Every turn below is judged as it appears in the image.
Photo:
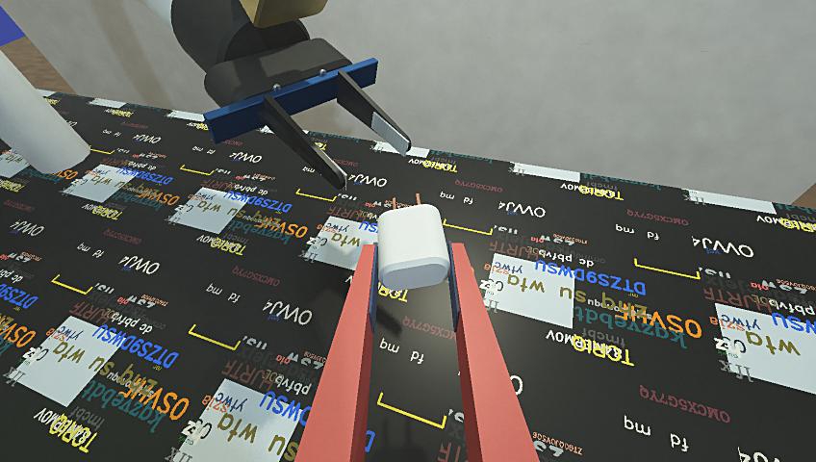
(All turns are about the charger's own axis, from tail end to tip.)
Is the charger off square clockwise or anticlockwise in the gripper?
anticlockwise
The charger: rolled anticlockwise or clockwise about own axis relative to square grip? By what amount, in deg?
anticlockwise, 9°
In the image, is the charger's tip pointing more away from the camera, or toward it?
away
